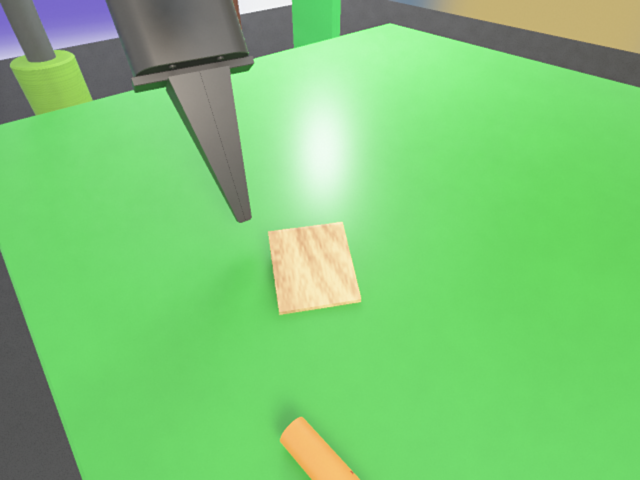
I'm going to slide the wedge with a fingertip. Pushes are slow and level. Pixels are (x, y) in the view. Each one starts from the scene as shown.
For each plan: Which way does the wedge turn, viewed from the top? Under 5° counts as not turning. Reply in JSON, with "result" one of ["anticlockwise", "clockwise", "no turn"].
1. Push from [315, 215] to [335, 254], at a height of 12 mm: {"result": "clockwise"}
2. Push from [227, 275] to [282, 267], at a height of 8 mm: {"result": "no turn"}
